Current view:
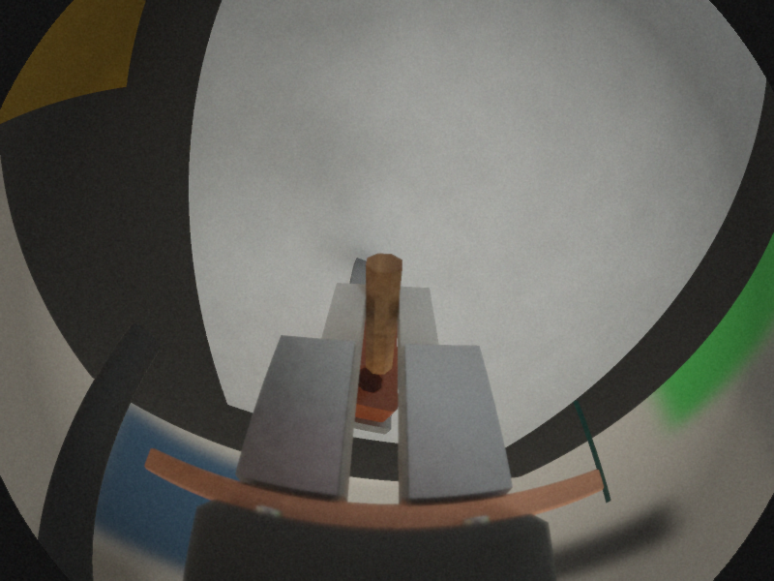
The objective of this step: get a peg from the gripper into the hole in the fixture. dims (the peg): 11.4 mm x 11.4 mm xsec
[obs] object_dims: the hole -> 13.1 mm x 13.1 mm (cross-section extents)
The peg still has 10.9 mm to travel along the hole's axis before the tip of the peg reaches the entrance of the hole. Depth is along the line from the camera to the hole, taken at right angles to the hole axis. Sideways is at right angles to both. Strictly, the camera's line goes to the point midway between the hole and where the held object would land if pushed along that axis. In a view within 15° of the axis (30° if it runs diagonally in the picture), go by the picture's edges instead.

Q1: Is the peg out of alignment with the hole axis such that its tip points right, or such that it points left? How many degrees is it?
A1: 19° right
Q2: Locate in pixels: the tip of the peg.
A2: (379, 363)
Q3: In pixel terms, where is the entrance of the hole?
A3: (369, 379)
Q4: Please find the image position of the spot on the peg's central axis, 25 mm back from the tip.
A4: (381, 323)
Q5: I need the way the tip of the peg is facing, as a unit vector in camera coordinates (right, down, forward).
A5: [-0.06, 0.79, 0.61]
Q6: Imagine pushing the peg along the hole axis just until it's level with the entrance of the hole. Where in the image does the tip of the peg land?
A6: (370, 376)
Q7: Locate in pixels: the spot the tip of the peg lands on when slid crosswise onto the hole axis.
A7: (378, 366)
